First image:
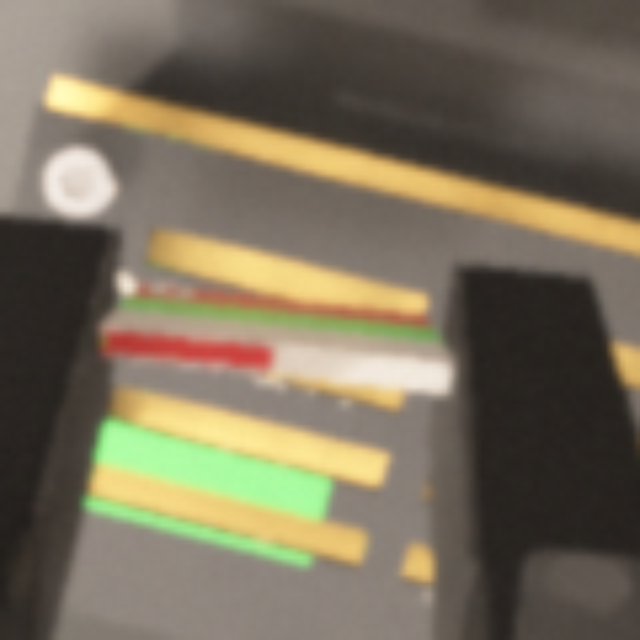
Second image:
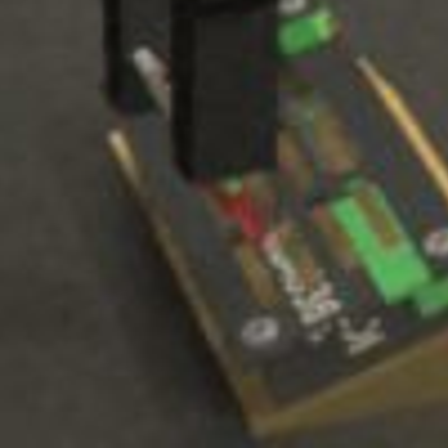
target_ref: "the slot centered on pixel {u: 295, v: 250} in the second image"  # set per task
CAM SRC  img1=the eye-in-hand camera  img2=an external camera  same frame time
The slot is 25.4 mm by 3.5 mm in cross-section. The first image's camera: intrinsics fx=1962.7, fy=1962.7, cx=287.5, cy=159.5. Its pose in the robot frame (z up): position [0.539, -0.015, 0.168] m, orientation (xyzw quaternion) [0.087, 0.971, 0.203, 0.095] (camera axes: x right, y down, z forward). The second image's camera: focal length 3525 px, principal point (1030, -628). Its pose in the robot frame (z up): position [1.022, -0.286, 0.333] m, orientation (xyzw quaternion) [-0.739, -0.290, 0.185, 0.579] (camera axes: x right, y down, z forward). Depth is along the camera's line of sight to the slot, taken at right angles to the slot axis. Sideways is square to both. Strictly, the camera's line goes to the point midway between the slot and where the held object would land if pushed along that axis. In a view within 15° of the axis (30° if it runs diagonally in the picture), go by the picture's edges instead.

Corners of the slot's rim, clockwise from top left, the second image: (267, 221), (285, 212), (324, 281), (305, 290)
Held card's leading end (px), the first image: (280, 310)
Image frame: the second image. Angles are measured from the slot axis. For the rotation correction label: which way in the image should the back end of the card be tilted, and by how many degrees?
Right, 6°
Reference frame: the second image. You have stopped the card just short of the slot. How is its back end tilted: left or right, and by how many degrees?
Left, 6°
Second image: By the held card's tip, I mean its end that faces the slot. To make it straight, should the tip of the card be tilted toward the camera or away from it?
The tip should be tilted 2° away from the camera.
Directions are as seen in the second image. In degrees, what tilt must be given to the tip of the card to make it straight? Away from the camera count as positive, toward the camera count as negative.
+2°
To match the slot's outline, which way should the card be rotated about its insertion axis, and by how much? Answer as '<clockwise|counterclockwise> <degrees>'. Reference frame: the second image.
clockwise 8
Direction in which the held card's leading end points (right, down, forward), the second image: [0.33, 0.87, 0.37]
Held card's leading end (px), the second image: (239, 219)
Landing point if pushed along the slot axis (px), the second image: (257, 266)
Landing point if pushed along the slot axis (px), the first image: (290, 289)
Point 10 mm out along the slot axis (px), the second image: (277, 204)
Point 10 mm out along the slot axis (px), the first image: (254, 384)
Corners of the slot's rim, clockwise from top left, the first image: (133, 306), (408, 376), (398, 413), (124, 343)
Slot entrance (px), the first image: (265, 359)
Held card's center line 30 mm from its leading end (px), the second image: (166, 82)
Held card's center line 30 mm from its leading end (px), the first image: (276, 355)
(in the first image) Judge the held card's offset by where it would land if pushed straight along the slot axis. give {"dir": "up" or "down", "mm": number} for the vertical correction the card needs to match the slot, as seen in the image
{"dir": "down", "mm": 6}
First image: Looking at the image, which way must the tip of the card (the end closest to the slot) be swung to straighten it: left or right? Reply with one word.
right
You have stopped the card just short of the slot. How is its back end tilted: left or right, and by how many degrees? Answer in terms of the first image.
Right, 4°
